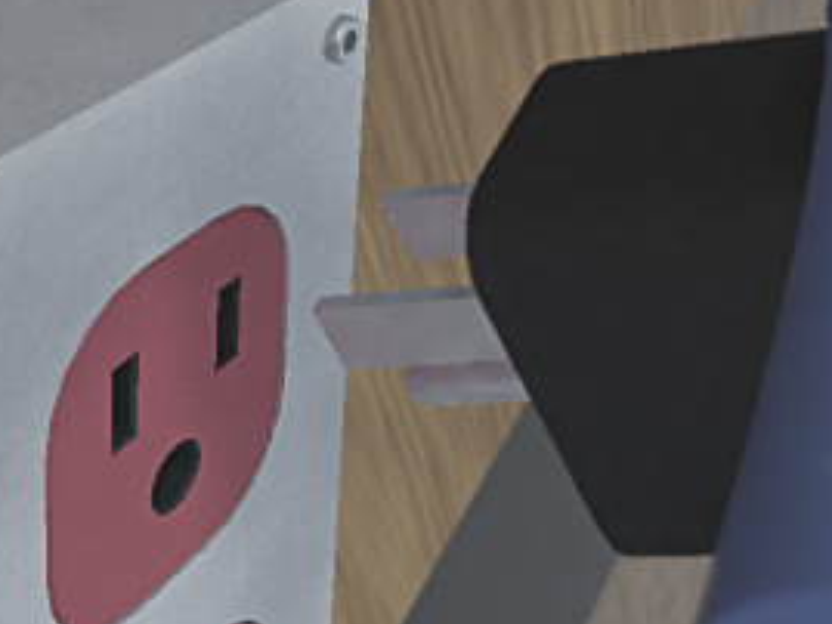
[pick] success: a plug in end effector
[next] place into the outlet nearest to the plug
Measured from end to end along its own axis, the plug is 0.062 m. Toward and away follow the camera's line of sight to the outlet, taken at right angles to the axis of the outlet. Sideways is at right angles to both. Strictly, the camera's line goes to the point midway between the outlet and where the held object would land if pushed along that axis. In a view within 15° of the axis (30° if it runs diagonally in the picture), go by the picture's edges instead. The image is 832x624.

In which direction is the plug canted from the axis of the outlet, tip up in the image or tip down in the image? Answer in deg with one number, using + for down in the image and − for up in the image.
18
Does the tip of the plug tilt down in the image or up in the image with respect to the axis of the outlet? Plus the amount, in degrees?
down, 18°
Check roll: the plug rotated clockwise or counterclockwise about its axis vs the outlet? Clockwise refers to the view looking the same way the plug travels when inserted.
counterclockwise
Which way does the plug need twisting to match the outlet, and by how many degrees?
Clockwise, 16°
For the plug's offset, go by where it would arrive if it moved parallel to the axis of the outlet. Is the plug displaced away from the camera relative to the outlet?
Yes
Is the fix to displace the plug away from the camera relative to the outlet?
No
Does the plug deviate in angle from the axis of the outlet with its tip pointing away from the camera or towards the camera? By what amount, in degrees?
away, 13°
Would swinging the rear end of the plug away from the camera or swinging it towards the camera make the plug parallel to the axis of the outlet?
away
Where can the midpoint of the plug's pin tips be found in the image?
(389, 324)
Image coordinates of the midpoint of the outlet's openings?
(177, 416)
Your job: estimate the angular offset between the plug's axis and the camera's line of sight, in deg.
56°
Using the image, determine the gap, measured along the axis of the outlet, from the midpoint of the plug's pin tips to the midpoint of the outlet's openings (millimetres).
12.0 mm
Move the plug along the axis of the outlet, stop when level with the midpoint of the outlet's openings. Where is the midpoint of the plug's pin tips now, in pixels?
(264, 281)
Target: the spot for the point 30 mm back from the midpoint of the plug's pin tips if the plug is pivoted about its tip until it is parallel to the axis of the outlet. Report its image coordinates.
(727, 441)
